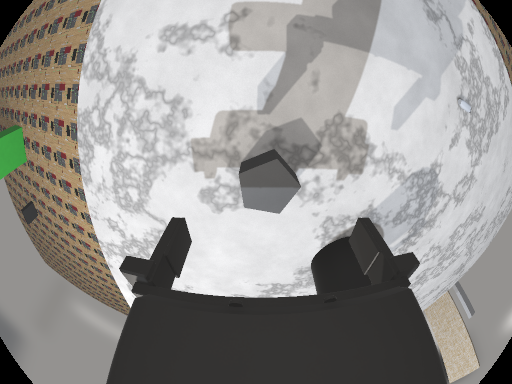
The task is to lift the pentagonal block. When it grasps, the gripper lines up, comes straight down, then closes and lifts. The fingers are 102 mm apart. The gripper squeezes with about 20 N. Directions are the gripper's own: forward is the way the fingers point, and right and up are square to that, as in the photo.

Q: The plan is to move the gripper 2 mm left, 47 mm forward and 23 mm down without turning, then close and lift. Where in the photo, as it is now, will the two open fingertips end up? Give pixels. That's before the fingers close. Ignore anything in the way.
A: (207, 213) and (322, 213)

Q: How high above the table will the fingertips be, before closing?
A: 12 mm

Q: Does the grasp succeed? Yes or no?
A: No

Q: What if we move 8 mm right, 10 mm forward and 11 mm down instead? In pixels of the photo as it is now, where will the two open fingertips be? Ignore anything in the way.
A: (207, 232) and (351, 231)

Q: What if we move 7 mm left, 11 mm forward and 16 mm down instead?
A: (188, 236) and (331, 236)

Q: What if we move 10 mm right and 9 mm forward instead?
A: (207, 220) and (359, 219)
